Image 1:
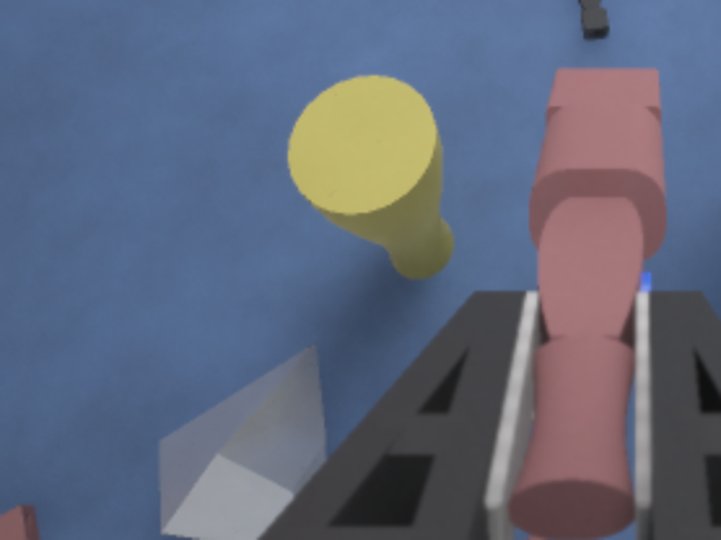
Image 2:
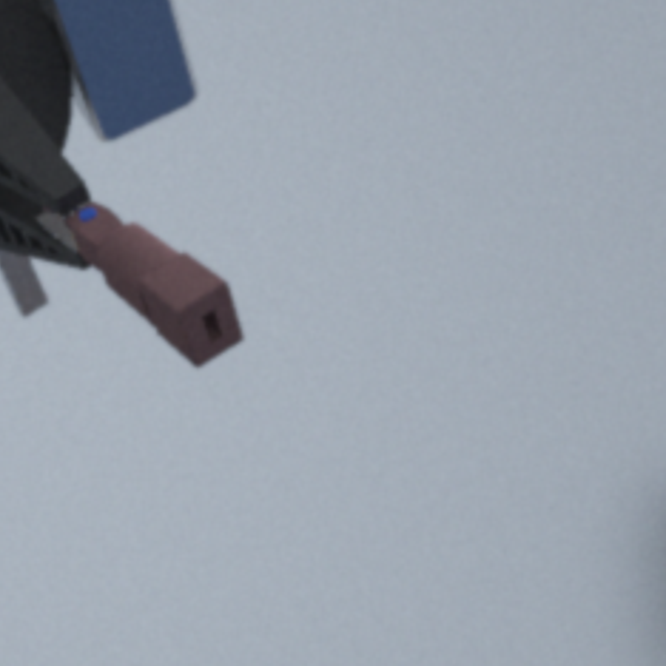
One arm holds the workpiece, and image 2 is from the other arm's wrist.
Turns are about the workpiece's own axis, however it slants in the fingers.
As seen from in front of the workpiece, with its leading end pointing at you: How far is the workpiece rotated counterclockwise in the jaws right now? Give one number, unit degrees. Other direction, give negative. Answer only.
0
